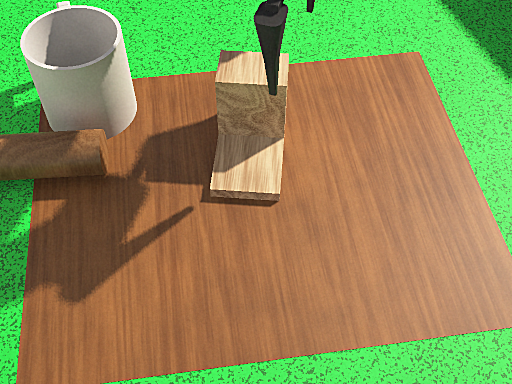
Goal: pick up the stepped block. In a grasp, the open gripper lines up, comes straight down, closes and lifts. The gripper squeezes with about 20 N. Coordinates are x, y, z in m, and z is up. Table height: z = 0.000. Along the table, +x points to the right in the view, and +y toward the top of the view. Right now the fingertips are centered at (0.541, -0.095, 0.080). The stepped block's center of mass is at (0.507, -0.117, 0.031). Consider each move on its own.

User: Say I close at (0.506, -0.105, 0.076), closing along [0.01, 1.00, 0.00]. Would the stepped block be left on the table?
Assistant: Yes

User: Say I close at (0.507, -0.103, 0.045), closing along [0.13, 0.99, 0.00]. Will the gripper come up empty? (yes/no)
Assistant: no

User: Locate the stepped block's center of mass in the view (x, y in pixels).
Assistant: (252, 111)

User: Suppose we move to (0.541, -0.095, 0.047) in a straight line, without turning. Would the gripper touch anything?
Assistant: No.

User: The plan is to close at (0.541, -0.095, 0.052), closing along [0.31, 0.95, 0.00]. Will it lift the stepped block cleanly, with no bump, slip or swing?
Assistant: No.

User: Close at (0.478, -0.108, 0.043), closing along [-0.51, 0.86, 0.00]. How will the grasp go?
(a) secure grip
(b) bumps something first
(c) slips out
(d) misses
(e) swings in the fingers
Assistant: c

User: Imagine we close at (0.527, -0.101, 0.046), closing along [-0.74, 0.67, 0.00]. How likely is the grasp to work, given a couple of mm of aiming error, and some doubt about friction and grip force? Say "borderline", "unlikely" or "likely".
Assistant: unlikely

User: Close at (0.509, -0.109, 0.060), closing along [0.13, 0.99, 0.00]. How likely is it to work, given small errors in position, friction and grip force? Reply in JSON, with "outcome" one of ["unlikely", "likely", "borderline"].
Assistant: {"outcome": "likely"}

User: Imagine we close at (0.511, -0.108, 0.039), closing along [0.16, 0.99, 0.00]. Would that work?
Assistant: Yes

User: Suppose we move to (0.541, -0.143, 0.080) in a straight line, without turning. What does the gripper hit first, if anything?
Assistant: Nothing

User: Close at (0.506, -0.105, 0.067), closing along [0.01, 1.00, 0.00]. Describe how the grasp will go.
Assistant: It slips out of the fingers as they lift.

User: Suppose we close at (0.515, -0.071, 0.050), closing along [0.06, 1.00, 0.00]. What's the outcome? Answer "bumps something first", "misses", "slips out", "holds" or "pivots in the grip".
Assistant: bumps something first
